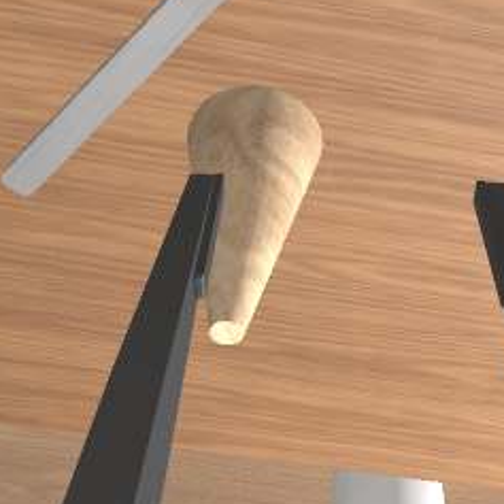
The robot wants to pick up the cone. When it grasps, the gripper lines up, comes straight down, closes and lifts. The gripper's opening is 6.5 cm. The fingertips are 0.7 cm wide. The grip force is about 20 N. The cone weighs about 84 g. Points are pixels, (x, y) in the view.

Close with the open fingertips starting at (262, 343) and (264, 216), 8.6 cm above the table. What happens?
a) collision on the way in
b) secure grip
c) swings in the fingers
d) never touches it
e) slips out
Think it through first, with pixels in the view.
Way in: clear.
The fingers overlap it by 1.3 cm from their tips.
They meet a corner or a slope.
That's too steep for friction to hold.
Answer: e
